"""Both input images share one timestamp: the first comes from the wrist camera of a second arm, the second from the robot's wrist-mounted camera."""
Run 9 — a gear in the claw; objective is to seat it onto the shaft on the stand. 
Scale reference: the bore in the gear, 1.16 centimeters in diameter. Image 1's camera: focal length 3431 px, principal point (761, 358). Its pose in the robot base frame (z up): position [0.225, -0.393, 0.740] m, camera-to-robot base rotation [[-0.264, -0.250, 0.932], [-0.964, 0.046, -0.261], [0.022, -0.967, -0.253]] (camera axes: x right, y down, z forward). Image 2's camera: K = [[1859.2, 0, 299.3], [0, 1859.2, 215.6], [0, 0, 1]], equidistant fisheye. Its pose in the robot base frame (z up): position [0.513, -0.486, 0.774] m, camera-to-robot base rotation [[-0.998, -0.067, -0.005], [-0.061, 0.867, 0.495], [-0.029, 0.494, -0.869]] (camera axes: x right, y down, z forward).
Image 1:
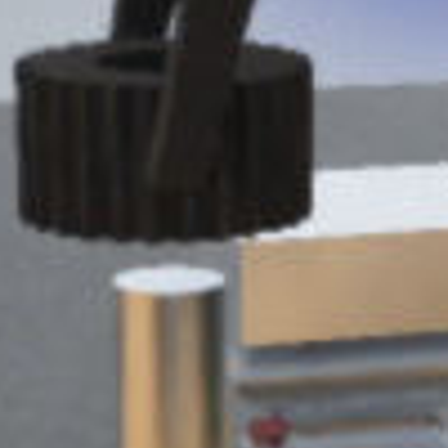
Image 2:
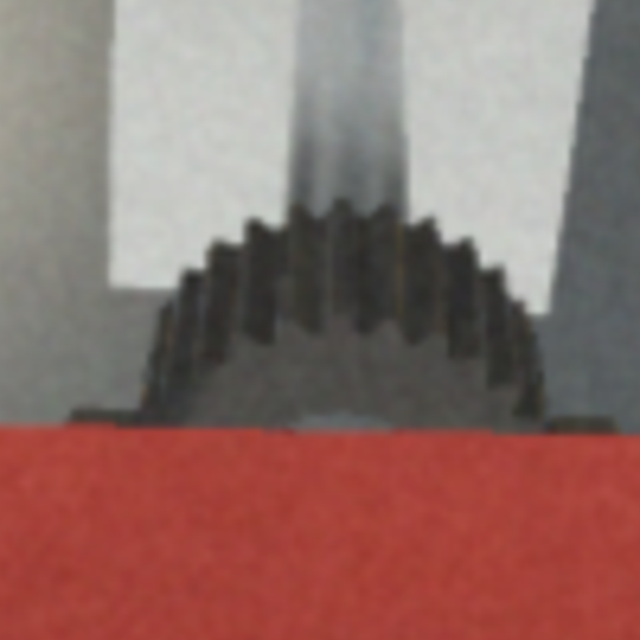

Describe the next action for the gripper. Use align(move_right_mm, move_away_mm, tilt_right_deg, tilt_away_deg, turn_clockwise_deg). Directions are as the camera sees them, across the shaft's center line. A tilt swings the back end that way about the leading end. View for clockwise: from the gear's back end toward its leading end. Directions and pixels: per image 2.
align(0.0, 0.0, 0, 0, 0)
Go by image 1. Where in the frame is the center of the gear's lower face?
(167, 213)
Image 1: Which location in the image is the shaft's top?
(169, 279)
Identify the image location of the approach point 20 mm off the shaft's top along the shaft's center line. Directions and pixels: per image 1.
(164, 44)
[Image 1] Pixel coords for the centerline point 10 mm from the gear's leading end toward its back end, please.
(165, 95)
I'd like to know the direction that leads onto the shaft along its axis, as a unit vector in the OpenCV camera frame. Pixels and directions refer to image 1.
[-0.02, 0.97, 0.25]
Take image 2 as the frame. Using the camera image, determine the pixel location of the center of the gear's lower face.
(344, 368)
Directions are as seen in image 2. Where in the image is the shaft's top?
(345, 318)
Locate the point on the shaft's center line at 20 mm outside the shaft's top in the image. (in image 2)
(341, 510)
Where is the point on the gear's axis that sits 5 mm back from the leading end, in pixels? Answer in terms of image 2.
(343, 414)
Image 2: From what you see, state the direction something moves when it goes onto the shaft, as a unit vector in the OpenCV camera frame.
[0.03, -0.49, 0.87]
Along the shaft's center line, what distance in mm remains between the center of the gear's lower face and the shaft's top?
5.7 mm
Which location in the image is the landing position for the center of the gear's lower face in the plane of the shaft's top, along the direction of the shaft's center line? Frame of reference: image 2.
(345, 318)
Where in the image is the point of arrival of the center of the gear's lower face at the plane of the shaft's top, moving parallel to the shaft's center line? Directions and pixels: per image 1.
(169, 279)
